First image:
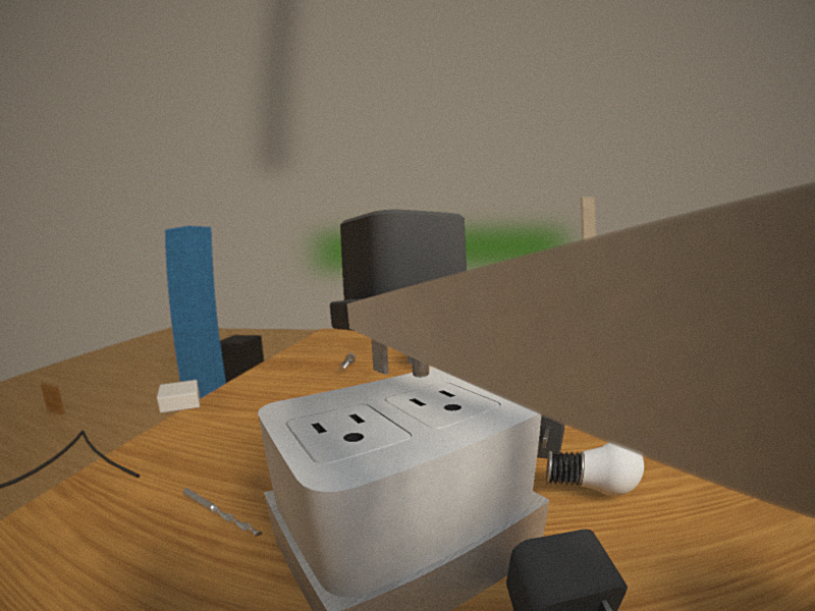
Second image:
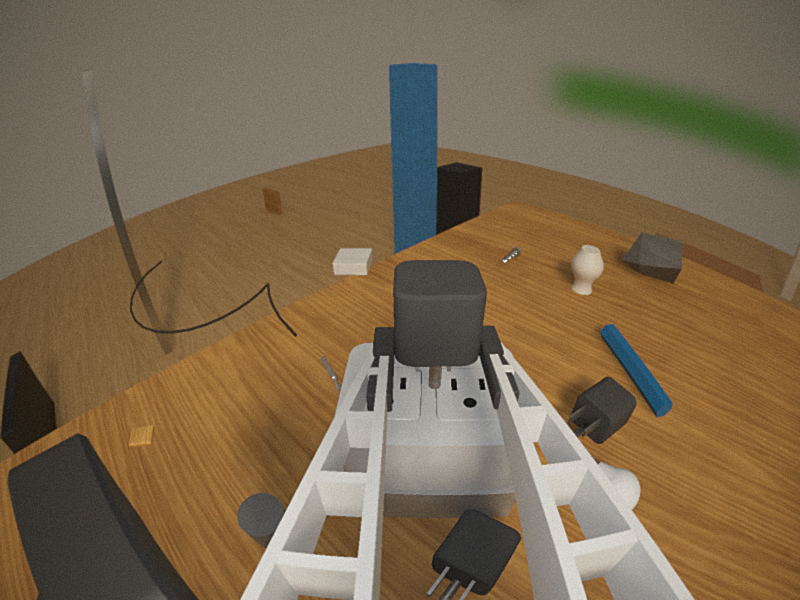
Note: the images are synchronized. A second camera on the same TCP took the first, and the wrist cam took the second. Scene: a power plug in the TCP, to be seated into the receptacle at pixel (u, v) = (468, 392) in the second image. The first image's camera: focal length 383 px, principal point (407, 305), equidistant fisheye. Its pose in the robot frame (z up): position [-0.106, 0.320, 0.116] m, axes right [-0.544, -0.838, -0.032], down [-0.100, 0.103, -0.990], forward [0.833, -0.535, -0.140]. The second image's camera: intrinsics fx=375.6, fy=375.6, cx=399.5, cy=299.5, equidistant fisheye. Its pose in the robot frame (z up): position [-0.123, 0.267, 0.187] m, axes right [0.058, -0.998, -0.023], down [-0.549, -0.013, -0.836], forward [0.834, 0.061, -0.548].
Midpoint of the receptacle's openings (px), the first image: (441, 402)
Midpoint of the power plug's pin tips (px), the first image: (408, 371)
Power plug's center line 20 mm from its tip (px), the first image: (405, 303)
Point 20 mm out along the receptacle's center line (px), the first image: (441, 345)
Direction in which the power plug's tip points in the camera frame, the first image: [0.05, 0.99, 0.10]
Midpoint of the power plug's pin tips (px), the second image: (433, 375)
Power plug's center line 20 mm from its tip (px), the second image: (435, 335)
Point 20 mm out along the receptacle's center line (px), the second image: (473, 359)
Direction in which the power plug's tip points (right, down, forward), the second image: [0.01, 0.86, 0.51]
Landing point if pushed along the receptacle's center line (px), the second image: (432, 401)
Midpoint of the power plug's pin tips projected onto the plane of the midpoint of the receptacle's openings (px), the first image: (410, 420)
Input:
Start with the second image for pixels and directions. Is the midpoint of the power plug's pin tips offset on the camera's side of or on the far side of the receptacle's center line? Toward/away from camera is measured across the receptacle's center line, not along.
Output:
Camera's side
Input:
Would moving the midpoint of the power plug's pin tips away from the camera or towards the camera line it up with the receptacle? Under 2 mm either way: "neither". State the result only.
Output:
Away
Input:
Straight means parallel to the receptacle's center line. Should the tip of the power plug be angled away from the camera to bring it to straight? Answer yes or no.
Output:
yes
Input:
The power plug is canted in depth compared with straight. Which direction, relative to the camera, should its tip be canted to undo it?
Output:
Away from the camera
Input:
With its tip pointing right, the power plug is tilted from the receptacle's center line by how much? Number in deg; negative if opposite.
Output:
0
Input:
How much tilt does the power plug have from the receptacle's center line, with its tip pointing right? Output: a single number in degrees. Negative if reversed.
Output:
0
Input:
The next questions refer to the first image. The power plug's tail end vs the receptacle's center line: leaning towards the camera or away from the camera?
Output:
Away
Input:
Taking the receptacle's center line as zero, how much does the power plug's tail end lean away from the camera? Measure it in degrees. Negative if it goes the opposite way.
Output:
2
